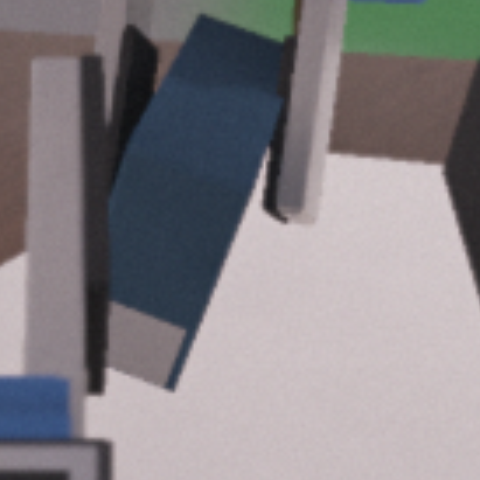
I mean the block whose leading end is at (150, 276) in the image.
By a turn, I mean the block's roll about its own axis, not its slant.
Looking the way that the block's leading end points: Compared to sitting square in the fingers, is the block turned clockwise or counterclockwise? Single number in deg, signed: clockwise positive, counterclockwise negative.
-19
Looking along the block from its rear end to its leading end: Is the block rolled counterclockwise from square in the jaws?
yes
